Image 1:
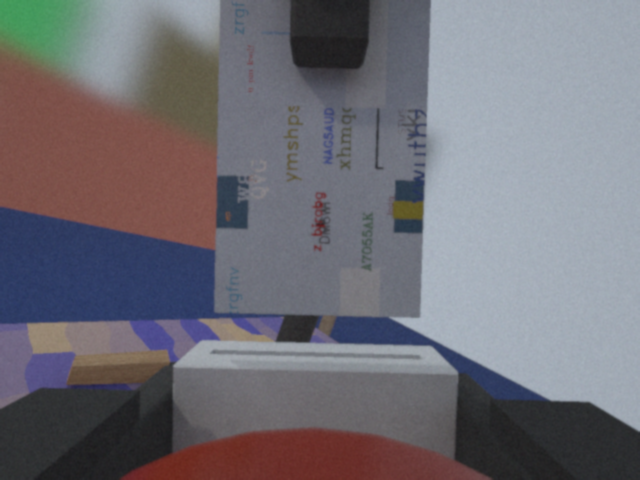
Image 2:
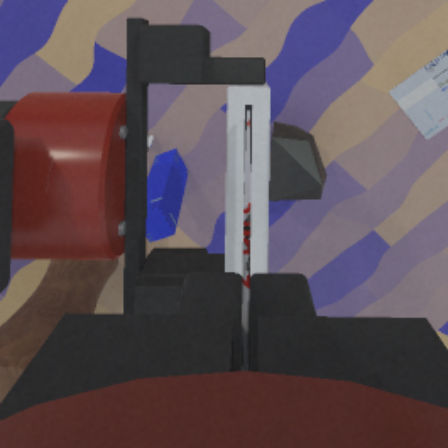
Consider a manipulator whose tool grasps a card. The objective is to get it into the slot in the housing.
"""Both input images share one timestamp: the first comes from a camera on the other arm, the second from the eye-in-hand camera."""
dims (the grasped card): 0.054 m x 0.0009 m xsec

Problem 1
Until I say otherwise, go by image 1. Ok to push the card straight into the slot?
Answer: Yes. It's lined up and straight, so push it straight in.
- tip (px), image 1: [317, 315]
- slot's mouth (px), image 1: [316, 354]
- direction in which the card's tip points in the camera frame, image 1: [-0.03, 1.00, 0.02]
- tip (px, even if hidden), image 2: [247, 195]
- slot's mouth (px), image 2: [247, 185]
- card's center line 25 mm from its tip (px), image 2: [246, 226]
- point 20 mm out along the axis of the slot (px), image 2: [247, 205]
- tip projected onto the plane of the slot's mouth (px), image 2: [247, 185]
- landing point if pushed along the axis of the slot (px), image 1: [316, 354]

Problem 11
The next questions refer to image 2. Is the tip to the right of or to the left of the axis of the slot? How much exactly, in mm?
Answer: 0.0 mm
